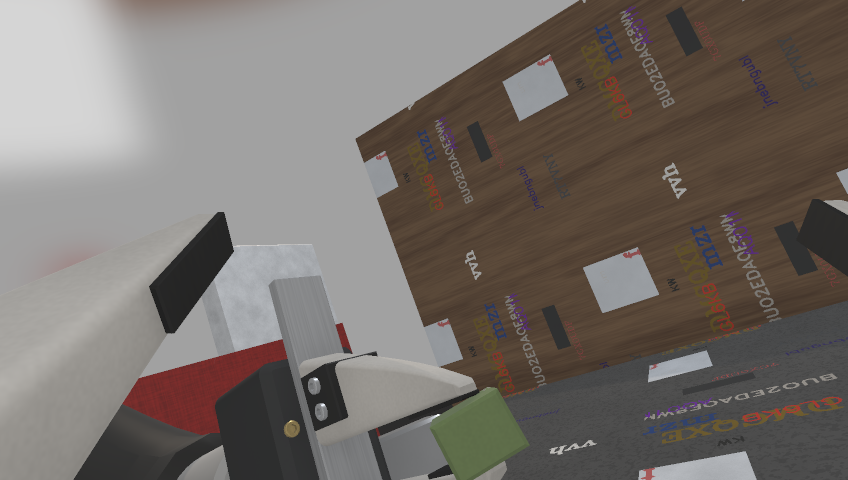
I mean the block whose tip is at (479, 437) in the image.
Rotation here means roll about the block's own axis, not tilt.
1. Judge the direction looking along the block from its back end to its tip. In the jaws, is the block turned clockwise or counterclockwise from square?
clockwise
